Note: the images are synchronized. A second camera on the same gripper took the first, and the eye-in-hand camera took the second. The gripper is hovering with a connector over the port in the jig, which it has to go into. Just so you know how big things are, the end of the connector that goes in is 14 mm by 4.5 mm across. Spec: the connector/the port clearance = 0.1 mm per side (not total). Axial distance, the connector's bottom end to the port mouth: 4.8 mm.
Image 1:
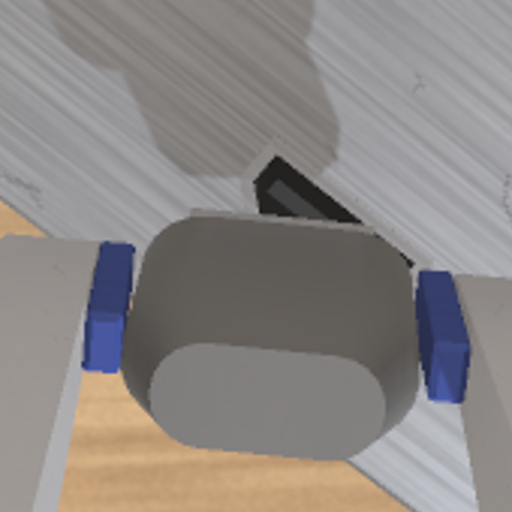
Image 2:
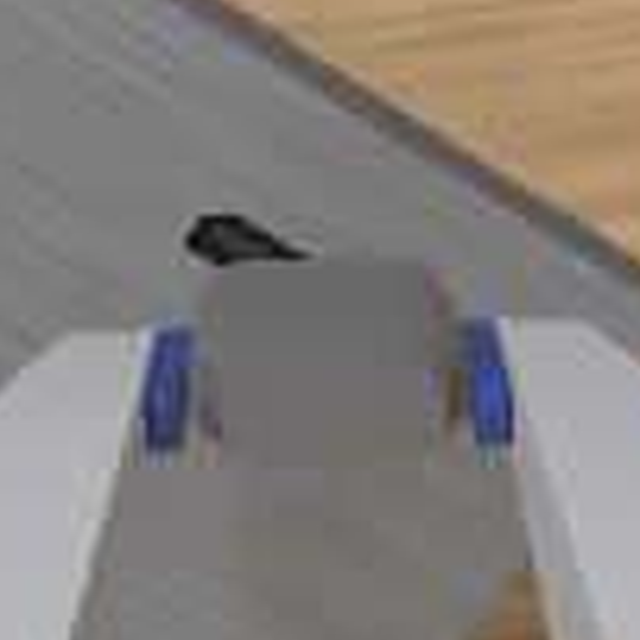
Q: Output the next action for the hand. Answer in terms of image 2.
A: Roll the connector 34° clockwise, as seen from its tail end. Move the connector 3.8 mm left. Then guide it straight in.

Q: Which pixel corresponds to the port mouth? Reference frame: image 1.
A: (327, 231)

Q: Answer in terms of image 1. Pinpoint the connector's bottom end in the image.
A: (280, 243)

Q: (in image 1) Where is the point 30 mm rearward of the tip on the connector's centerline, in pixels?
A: (267, 395)

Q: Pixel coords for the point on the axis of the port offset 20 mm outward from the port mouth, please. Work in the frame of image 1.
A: (336, 317)

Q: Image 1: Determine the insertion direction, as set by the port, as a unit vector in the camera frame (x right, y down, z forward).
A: [-0.01, -0.33, 0.94]

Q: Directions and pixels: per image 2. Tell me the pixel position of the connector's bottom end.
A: (316, 285)

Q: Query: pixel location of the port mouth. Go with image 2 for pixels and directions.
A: (269, 266)

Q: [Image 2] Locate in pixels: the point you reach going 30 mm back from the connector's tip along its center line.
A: (334, 408)

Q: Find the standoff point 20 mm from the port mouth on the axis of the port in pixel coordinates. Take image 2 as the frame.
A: (265, 345)

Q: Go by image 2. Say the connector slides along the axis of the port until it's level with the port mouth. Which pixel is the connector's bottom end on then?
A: (316, 268)

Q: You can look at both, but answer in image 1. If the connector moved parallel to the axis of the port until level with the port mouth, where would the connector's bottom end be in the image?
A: (279, 224)
